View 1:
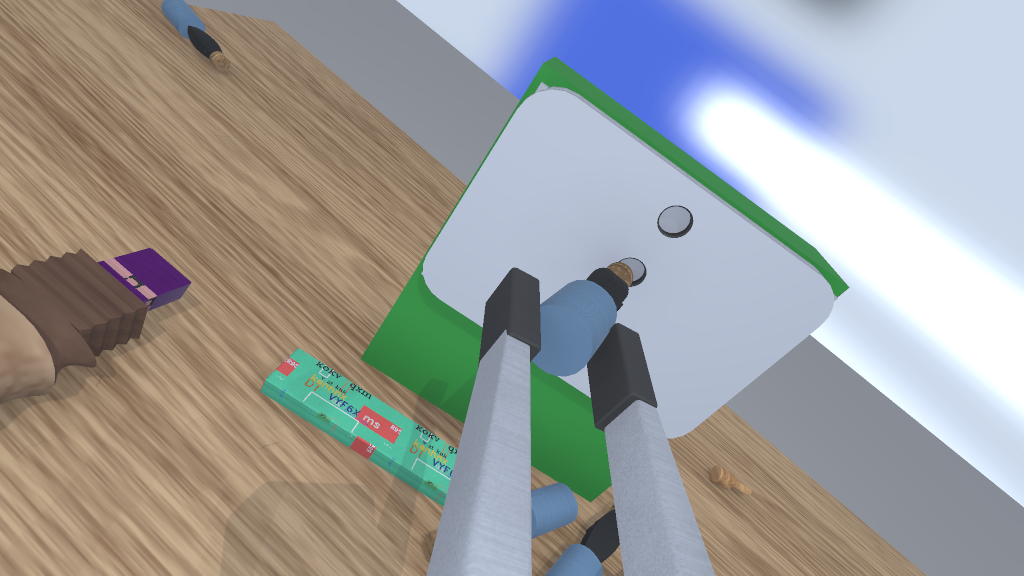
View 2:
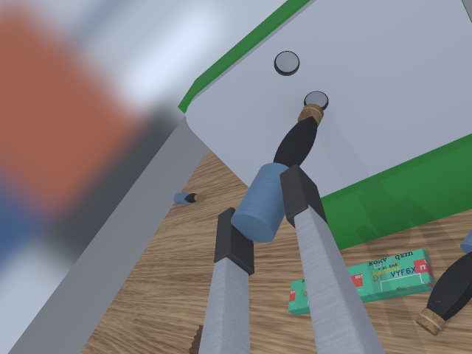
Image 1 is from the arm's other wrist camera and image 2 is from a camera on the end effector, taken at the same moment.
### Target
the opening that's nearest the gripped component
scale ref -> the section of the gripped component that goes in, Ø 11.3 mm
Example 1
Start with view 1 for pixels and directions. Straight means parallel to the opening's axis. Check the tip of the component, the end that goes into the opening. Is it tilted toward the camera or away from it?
Away from it
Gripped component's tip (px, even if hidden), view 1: (619, 275)
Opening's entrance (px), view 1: (629, 272)
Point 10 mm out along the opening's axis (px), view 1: (630, 283)
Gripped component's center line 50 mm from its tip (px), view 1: (585, 310)
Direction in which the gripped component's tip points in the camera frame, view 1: [0.39, -0.23, 0.89]
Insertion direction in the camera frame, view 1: [0.18, -0.45, 0.87]
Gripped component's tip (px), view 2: (313, 112)
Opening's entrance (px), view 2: (316, 102)
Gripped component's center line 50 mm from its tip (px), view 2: (278, 177)
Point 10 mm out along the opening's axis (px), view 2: (315, 111)
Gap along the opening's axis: 3.2 mm
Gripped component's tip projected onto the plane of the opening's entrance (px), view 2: (313, 109)
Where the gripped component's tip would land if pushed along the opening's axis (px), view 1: (619, 272)
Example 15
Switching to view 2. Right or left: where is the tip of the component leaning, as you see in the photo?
right
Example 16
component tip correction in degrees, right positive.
-16
